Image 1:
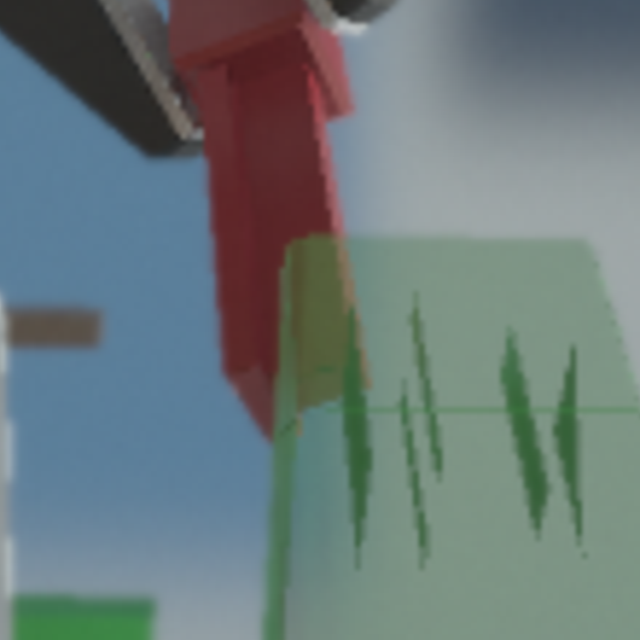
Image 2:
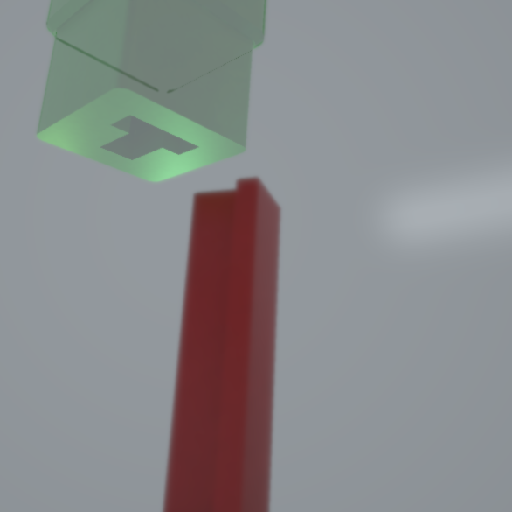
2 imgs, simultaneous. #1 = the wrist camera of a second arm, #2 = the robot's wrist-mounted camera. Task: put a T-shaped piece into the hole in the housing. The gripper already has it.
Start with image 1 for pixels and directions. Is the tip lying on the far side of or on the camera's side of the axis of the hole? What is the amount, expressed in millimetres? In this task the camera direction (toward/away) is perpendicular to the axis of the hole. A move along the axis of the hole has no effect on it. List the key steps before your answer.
Image 1: tip at (304, 395), hole at (426, 348)
Image 2: tip at (234, 194), hole at (140, 143)
Let g be the gap along the axis, d the offset away from image 1's camera, and s the offset to the right in image 1
s ≈ -9.2 mm
In image 1 it looks -2.1 mm out along the axis: 0.71 g - 0.7 d - 0.04 s = -2.1
In image 2 it looks 4.8 mm out along the axis: 0.91 g + 0.27 d + 0.3 s = 4.8
Solving: g = 5.6 mm, d = 9.2 mm
=> 9.2 mm to the far side
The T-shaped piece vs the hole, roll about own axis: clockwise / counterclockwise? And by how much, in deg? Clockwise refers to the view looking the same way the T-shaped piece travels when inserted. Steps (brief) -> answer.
Across its tip, its midline runs from (246, 414) to (364, 375)
Matched to the hole, that would run from (241, 397) to (367, 393)
So it's rolled about 24° clockwise
=> 24 degrees clockwise
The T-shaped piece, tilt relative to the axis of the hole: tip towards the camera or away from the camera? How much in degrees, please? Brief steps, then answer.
Tip at (304, 395)
50 mm back along its center line: (256, 23)
If it were straight, that would be at (276, 39)
The difference has a component of 18.5 px towards the camera
At about 8.31 px/mm, that's 18.5 / 8.31 = 2.2 mm
Its tail end leans asin(2.2 / 50) = 3° that way, so its tip points away from the camera
=> 3 degrees away
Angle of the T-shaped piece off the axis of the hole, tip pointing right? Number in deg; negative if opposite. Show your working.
Tip at (304, 395)
50 mm back along its center line: (256, 23)
If it were straight, that would be at (276, 39)
The difference has a component of 18.0 px left
At about 9.8 px/mm, that's 18.0 / 9.8 = 1.8 mm
Its tail end leans asin(1.8 / 50) = 2° that way, so its tip points right
=> 2
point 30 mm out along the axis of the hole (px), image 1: (384, 100)
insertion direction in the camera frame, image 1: [0.02, 0.65, -0.76]
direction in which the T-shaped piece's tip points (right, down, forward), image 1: [0.06, 0.68, -0.74]
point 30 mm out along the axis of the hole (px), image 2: (109, 381)
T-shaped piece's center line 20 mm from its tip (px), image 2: (223, 350)
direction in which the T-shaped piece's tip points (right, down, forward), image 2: [0.09, -0.93, 0.35]
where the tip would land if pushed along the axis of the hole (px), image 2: (237, 155)
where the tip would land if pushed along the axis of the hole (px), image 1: (309, 449)
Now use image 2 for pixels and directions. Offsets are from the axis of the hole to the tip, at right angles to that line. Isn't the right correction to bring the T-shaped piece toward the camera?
Yes
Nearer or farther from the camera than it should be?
farther
